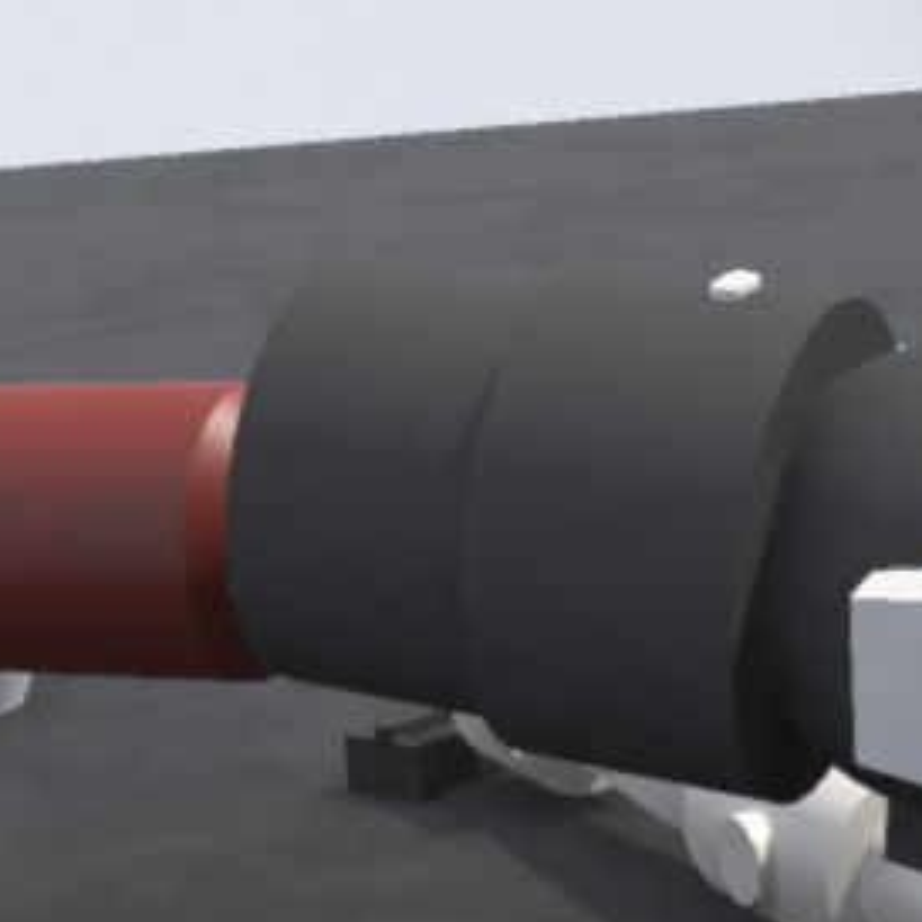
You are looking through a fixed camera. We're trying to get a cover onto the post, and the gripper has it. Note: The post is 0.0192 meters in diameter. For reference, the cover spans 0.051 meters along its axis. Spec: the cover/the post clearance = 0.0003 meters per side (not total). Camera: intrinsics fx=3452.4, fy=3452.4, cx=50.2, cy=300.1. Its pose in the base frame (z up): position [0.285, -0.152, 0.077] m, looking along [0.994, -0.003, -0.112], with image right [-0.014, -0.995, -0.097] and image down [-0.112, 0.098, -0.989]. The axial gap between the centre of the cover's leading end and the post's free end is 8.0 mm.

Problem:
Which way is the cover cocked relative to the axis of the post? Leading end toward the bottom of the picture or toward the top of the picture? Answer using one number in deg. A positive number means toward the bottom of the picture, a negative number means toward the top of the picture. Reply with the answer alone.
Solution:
-8
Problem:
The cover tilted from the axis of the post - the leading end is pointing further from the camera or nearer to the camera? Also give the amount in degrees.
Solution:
nearer, 2 deg
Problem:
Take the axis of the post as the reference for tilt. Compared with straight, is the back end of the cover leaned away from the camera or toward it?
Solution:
Away from the camera
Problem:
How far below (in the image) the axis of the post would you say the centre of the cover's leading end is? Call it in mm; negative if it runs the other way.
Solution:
-4
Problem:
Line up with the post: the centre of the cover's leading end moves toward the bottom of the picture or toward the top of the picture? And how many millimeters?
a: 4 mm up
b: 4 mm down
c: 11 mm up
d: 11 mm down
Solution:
b
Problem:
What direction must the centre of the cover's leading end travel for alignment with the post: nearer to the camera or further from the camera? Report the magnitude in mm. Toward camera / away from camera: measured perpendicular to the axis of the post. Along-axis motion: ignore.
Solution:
further, 10 mm
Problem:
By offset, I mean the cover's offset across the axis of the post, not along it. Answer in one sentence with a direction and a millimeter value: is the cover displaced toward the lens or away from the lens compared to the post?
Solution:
It is displaced 10 mm toward the lens.
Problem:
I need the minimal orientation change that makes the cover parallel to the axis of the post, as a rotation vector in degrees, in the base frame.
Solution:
[-7, 5, 0]
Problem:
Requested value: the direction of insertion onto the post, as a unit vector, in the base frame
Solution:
[0.54, 0.84, 0.00]
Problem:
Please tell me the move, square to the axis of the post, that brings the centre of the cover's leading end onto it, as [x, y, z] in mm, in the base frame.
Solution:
[7.6, -4.8, -5.8]
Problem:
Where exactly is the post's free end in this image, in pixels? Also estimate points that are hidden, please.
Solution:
[286, 532]
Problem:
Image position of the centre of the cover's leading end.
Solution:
[324, 469]
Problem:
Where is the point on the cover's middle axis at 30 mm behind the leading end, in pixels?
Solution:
[806, 548]
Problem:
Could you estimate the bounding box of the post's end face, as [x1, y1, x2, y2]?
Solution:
[227, 413, 341, 651]
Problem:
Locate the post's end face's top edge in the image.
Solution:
[286, 413]
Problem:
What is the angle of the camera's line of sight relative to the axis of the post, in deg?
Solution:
62 deg
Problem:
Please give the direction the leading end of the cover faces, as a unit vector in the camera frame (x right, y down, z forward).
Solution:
[-0.85, -0.12, 0.51]
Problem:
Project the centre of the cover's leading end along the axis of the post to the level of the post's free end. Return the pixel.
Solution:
[208, 468]
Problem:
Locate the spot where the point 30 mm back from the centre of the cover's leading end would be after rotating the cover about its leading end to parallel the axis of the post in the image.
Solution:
[806, 471]
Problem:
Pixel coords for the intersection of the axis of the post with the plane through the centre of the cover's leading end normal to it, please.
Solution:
[399, 534]
